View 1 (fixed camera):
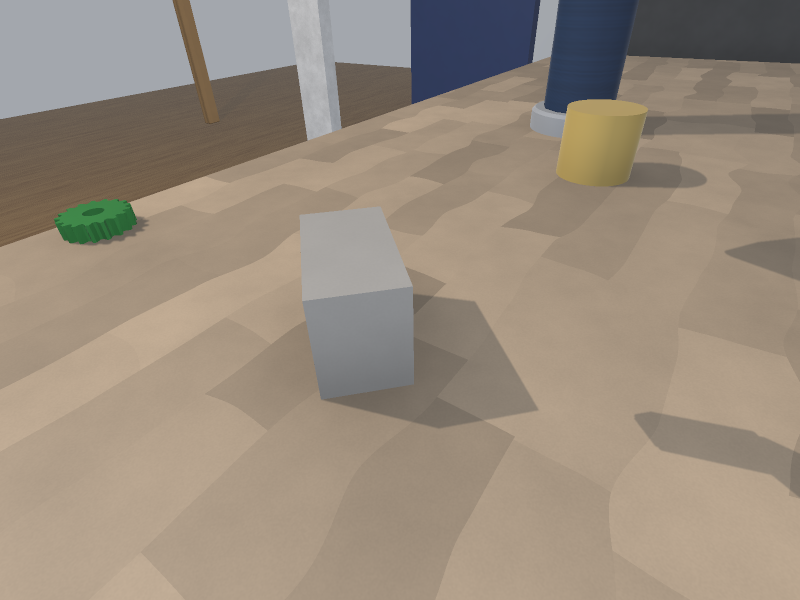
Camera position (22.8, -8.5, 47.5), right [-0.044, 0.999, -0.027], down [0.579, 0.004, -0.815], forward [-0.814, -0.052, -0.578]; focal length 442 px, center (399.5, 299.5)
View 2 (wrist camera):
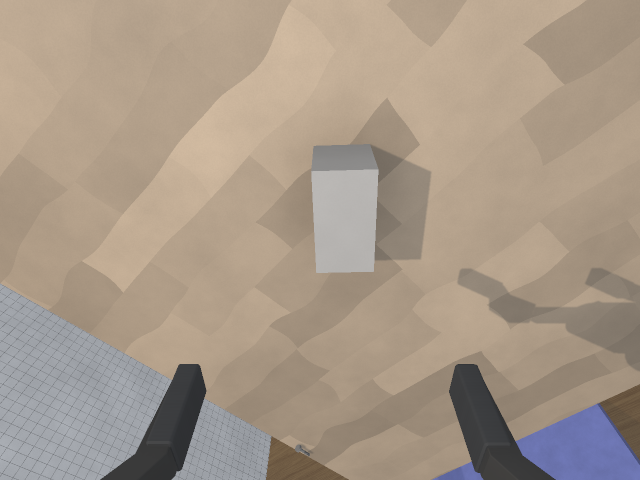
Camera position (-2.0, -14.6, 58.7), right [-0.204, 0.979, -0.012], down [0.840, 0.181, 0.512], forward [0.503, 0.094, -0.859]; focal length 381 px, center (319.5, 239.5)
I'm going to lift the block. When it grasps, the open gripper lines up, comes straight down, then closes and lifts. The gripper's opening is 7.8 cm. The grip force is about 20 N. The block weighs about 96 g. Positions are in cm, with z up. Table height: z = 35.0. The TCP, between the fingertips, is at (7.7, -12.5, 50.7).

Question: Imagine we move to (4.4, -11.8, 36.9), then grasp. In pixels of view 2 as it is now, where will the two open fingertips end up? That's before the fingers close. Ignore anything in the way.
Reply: (282, 149) and (415, 148)

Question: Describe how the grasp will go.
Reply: It's held firmly, and lifts cleanly.
